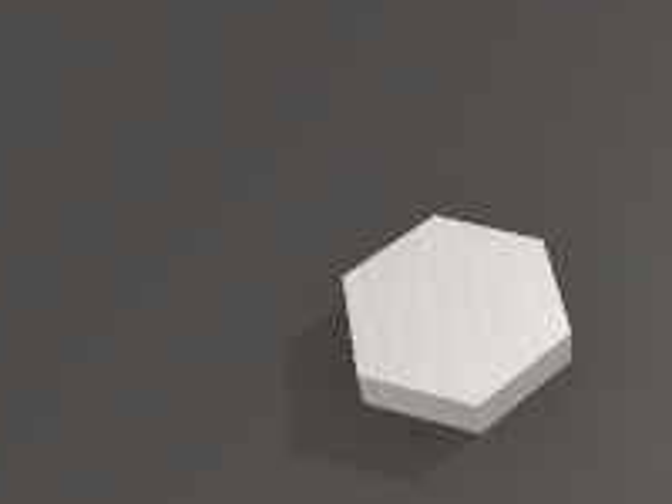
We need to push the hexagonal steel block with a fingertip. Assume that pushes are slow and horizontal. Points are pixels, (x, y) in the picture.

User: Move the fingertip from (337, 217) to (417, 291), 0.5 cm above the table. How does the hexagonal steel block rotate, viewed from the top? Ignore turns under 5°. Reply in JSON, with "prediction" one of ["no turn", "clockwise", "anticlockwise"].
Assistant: {"prediction": "no turn"}
